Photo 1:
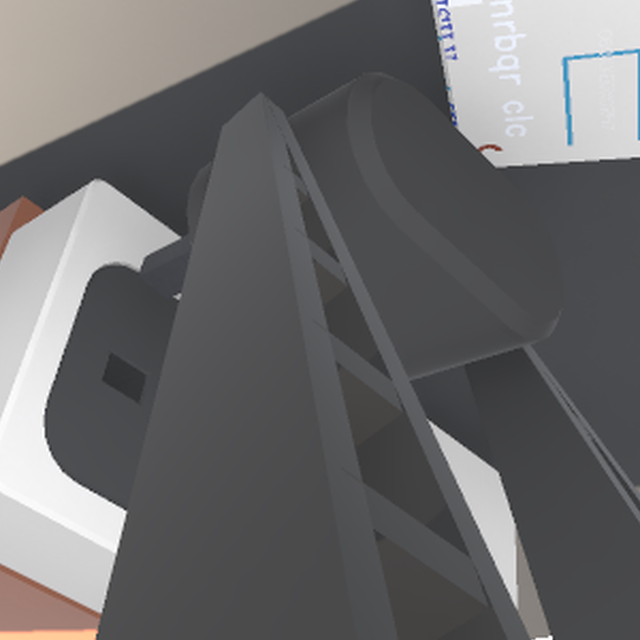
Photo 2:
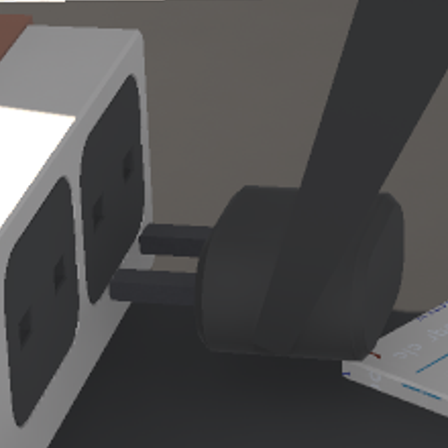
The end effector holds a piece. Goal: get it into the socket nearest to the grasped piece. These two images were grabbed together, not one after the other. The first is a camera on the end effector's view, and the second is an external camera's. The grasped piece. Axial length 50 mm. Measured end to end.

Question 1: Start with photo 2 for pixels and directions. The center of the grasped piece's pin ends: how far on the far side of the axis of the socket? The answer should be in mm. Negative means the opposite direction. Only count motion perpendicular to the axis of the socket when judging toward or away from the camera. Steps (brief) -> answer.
Photo 2: tip at (127, 260), socket at (113, 188)
Photo 1: tip at (204, 316), socket at (181, 412)
Let g be the gap along the axis, d the offset away from photo 2's camera, and s the offset downward in photo 2
s ≈ 13.9 mm
In photo 2 it looks 3.6 mm out along the axis: 0.97 g + 0.26 d = 3.6
In photo 1 it looks -12.9 mm across the axis (down is positive): -0.92 d - 0.38 s = -12.9
Solving: g = 1.5 mm, d = 8.3 mm
So: 8.3
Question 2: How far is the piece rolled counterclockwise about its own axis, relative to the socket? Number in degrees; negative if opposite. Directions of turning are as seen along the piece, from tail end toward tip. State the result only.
-2
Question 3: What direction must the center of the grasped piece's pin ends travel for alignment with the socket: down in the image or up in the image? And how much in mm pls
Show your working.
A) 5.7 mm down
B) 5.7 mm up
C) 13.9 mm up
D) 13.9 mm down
Tip at (127, 260), socket at (113, 188)
Gap along the axis ≈ 1.6 mm
Pushed straight in, it lands at (120, 260)
Its miss has a component of 71.4 px down in the image
Scale that way ≈ 5.13 px/mm
Offset = 71.4 / 5.13 = 13.9 mm
So: C
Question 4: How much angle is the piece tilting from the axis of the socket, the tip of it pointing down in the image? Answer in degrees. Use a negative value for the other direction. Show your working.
Tip at (127, 260)
50 mm back along its center line: (382, 276)
If it were straight, that would be at (382, 278)
The difference has a component of 1.9 px up in the image
At about 5.25 px/mm, that's 1.9 / 5.25 = 0.4 mm
Its tail end leans asin(0.4 / 50) = 0° that way
So: 0
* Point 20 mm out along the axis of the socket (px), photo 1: (277, 377)
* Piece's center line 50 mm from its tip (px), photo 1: (470, 202)
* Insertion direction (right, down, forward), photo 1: [-0.67, 0.40, 0.63]
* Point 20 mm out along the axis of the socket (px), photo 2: (215, 194)
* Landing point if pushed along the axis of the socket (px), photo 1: (197, 319)
